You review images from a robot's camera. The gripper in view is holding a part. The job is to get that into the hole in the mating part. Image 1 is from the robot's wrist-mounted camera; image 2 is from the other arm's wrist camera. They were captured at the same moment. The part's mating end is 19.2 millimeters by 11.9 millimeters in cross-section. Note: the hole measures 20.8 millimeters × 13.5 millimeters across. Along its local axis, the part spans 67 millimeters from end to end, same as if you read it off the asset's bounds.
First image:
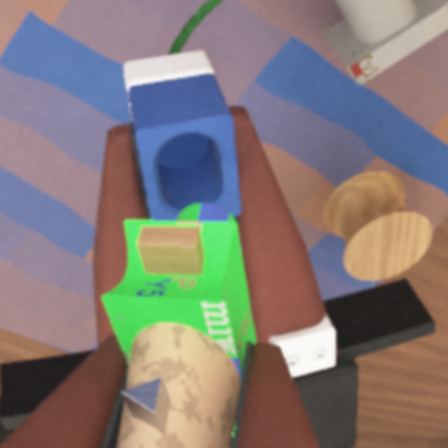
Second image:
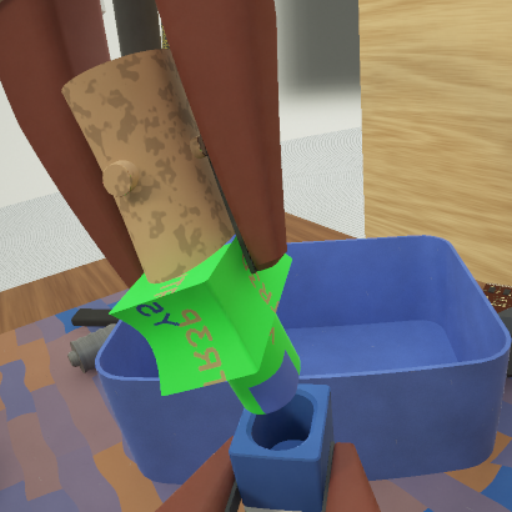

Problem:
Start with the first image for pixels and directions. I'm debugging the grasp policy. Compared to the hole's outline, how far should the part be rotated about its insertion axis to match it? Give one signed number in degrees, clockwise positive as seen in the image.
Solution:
2°
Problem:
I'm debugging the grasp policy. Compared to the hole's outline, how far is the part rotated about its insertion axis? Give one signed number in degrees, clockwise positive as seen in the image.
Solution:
-2°
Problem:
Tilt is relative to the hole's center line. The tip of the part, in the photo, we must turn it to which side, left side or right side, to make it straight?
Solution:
left
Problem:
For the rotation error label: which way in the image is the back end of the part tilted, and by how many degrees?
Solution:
Left, 20°
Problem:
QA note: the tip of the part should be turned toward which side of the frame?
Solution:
Left
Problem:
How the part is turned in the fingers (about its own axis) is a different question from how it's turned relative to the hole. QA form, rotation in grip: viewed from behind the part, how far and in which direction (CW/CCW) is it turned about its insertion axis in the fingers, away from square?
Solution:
2° CCW
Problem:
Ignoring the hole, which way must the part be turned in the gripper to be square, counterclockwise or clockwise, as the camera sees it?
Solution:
It must be turned clockwise in the gripper.
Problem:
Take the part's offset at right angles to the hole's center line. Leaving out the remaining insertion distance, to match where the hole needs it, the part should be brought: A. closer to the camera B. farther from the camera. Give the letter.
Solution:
A
